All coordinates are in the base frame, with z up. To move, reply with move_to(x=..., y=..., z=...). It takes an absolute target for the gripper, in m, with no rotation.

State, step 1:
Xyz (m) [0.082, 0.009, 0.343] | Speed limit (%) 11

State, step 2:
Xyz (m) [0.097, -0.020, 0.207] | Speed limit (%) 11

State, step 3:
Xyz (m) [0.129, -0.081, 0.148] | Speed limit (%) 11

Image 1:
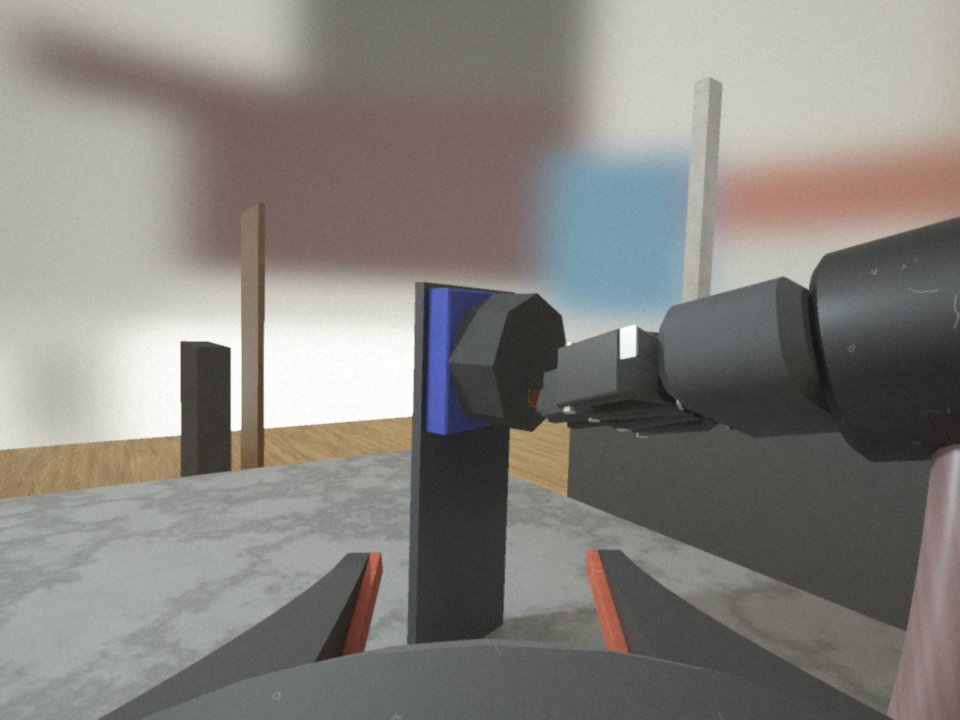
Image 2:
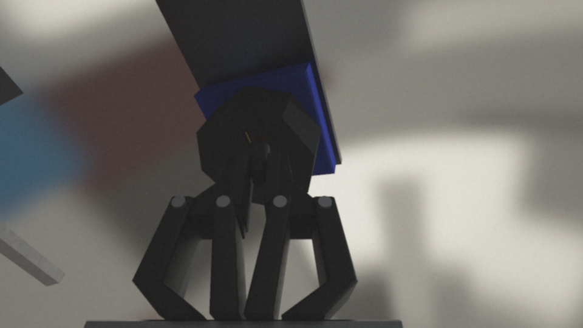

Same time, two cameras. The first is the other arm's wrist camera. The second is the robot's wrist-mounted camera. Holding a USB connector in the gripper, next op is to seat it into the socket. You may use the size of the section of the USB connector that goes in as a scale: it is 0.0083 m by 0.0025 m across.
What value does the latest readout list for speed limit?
11%
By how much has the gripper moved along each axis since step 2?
[0.032, -0.061, -0.059]
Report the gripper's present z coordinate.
0.148
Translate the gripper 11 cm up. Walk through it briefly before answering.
Now at [0.129, -0.081, 0.148]
Move by [0.000, 0.000, 0.110]
x: 0.129 + 0.000 = 0.129
y: -0.081 + 0.000 = -0.081
z: 0.148 + 0.110 = 0.258
Answer: move_to(x=0.129, y=-0.081, z=0.258)
